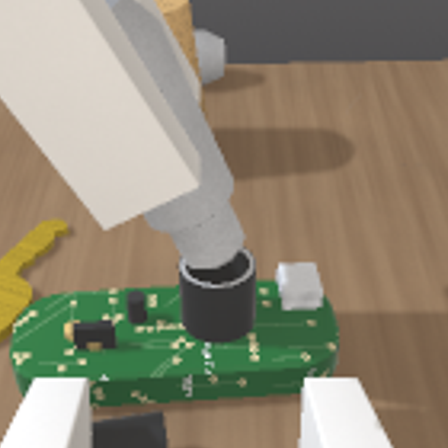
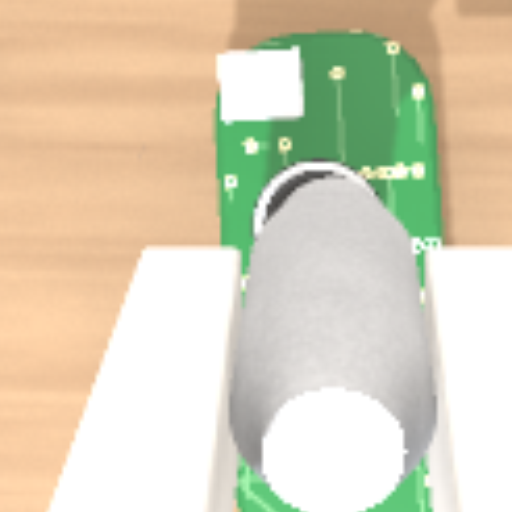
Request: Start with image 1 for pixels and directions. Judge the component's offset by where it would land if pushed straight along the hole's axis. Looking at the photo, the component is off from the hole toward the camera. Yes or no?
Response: Yes
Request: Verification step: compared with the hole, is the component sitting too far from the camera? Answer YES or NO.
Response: NO
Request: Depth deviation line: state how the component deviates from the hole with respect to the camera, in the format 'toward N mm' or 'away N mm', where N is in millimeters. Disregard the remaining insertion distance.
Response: toward 2 mm
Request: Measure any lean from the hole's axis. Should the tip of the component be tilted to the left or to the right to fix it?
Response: The tip should be tilted to the left.
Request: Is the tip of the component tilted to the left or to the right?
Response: The tip is tilted to the right.
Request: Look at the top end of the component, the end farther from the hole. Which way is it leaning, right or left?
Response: Left
